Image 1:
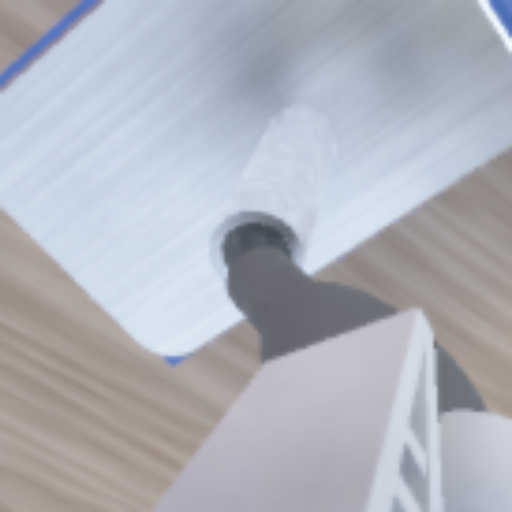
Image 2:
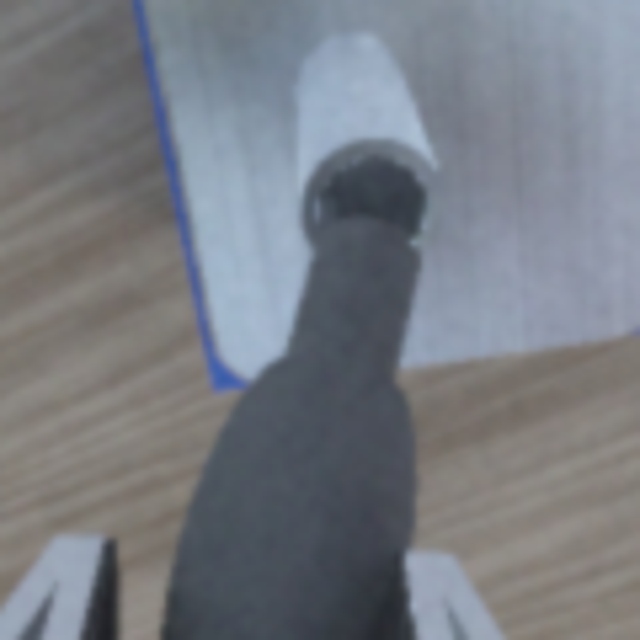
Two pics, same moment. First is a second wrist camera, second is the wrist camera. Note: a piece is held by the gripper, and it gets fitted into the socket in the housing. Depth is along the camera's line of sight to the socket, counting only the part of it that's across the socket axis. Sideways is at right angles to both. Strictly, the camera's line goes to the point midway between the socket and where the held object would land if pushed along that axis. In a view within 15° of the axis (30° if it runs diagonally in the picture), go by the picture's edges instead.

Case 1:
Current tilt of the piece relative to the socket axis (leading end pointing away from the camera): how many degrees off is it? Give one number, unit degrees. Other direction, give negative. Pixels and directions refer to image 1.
15

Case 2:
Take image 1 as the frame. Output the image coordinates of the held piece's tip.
(259, 278)

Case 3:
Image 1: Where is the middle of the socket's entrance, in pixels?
(256, 255)

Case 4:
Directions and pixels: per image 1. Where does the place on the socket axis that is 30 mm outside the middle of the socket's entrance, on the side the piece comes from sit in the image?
(195, 410)

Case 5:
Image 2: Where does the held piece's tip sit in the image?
(368, 252)

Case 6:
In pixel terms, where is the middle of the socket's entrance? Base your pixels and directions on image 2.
(372, 210)

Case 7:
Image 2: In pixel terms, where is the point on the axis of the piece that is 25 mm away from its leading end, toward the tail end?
(293, 554)

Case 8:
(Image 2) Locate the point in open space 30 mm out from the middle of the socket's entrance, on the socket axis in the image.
(406, 387)

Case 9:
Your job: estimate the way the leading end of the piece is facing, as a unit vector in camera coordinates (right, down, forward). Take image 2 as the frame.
[0.25, -0.85, 0.47]

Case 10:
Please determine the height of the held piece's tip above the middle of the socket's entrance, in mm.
5.8 mm

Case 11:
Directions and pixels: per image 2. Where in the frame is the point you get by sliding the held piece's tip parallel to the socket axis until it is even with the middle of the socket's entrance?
(364, 226)

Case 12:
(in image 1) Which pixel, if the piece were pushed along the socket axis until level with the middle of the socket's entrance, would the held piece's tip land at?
(268, 255)

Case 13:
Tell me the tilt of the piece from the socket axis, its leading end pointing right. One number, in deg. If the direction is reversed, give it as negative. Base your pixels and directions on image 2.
18

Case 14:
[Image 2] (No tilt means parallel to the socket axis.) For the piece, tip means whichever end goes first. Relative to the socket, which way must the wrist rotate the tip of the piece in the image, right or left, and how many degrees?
Left, 18 degrees

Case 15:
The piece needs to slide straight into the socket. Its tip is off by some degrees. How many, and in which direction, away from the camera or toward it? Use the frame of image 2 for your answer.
26 degrees, toward the camera.

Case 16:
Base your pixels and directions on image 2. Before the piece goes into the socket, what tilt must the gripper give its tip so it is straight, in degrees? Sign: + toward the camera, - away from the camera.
-26°
